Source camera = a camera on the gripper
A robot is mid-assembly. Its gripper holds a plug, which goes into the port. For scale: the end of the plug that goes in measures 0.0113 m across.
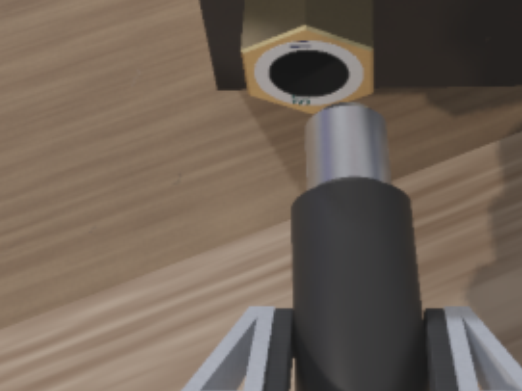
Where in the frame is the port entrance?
[308, 74]
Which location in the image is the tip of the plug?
[345, 117]
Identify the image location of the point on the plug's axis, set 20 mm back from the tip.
[353, 251]
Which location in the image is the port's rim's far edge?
[309, 97]
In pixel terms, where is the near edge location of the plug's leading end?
[345, 101]
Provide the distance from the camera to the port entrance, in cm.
15.4 cm
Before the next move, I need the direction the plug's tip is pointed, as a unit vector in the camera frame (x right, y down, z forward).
[-0.05, -0.78, 0.63]
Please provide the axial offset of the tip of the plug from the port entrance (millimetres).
8.9 mm
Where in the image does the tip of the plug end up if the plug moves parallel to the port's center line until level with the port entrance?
[344, 65]
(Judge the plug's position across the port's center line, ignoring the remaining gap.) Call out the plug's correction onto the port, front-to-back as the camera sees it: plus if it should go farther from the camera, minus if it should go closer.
+2.1 mm
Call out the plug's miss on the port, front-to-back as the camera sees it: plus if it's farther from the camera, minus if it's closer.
-2.1 mm
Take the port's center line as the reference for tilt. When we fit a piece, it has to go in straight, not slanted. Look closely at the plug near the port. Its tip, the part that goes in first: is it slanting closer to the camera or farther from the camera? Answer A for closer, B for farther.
A
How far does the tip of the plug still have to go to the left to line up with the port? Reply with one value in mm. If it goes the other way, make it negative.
5.2
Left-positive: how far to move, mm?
5.2 mm
